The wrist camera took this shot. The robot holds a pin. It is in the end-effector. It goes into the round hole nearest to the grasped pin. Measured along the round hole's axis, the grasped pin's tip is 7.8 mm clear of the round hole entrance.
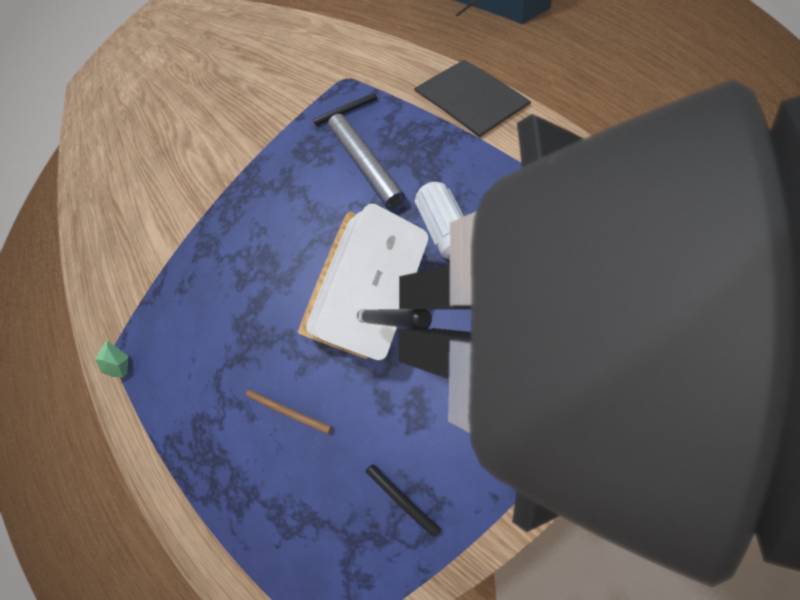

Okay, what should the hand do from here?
It's lined up and straight, so push it straight in.
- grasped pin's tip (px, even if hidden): (368, 316)
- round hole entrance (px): (363, 315)
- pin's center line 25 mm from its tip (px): (386, 317)
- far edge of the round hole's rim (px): (370, 316)
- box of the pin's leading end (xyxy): [362, 311, 373, 321]
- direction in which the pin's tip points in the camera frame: [-0.42, 0.03, 0.91]
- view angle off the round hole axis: 18°
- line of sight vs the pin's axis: 19°
